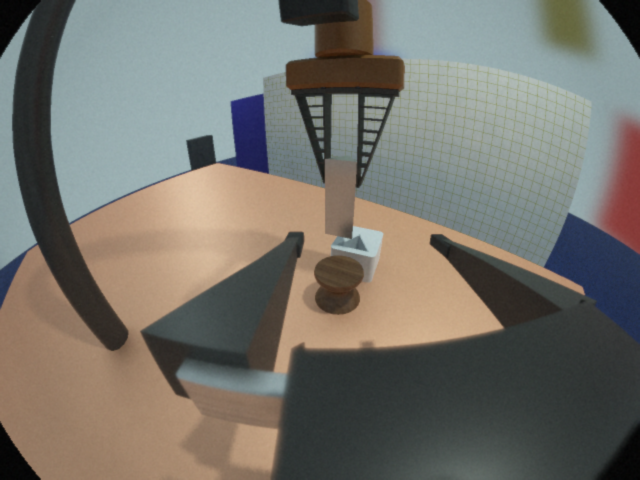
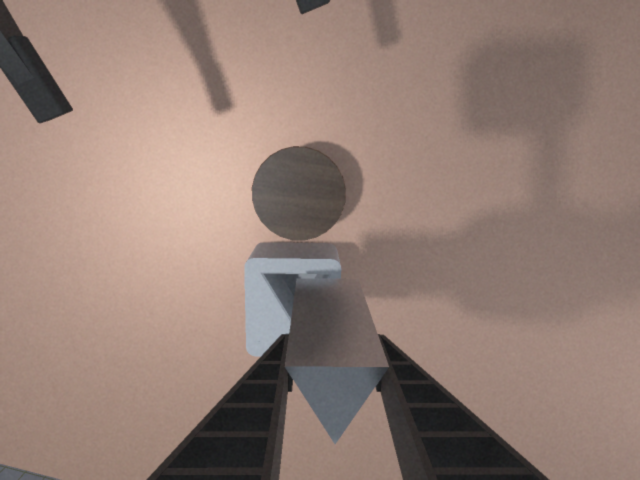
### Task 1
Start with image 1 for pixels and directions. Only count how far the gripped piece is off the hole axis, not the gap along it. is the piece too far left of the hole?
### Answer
yes

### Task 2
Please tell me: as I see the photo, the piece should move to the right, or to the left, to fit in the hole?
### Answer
To the right

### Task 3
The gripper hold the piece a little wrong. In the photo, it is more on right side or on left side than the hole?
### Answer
Left side

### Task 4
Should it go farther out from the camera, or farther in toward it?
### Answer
Farther in toward the camera, 1.3 mm.

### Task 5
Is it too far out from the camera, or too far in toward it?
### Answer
Too far out from the camera, 1.3 mm.
